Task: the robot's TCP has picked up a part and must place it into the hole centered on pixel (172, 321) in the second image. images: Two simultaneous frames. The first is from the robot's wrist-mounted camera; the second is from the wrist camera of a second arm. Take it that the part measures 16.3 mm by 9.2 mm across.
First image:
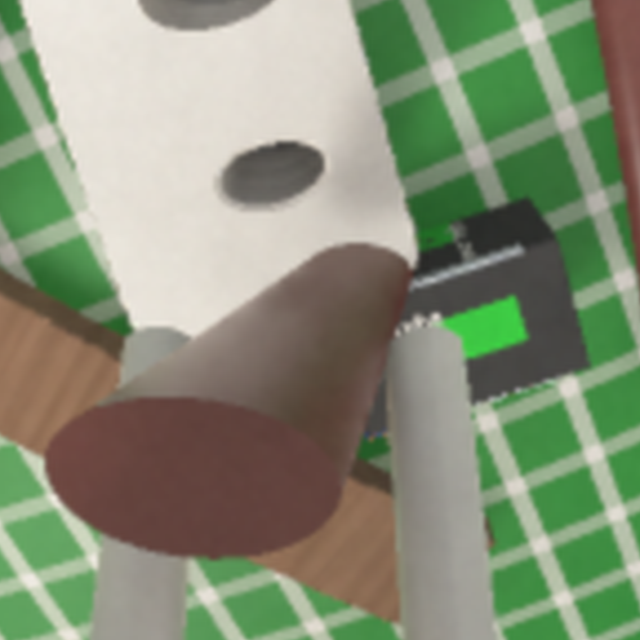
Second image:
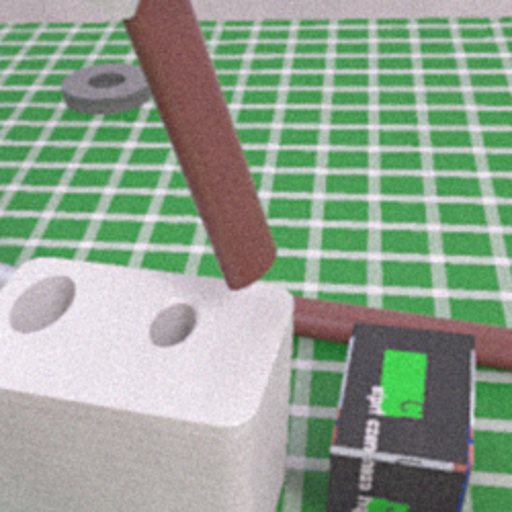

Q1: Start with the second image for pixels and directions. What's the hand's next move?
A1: Swing the part's back end 18 degrees right, pivoting on its tip. Roll it 16 degrees counterclockwise, as seen from its back end. Move the part 17.3 mm left and 4.5 mm toward the camera. Then guide it straight in.
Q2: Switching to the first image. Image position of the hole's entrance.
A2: (272, 175)
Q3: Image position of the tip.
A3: (358, 273)
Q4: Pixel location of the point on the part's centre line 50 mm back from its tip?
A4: (315, 326)
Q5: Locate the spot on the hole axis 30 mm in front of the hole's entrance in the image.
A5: (267, 240)
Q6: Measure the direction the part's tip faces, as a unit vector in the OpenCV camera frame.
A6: [0.15, 0.06, 0.99]
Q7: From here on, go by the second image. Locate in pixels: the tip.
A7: (252, 267)
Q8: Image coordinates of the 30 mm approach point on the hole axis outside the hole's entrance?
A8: (165, 199)
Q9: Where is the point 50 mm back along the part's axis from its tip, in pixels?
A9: (170, 47)
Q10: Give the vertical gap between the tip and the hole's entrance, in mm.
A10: 10.4 mm
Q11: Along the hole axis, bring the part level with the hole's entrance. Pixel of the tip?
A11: (251, 307)
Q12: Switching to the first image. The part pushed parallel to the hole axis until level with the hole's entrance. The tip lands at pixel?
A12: (354, 249)
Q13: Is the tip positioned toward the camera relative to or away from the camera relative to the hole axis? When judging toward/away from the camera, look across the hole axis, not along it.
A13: away
